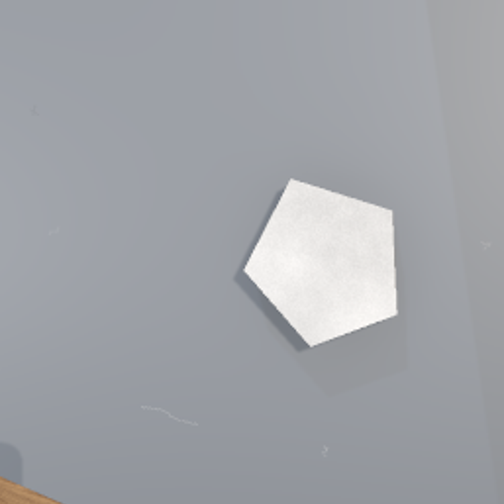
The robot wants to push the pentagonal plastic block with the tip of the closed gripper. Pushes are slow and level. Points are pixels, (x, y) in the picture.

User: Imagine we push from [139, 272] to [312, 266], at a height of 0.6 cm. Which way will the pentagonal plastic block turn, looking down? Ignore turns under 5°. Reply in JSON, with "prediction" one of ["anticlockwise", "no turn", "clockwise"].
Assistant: {"prediction": "no turn"}
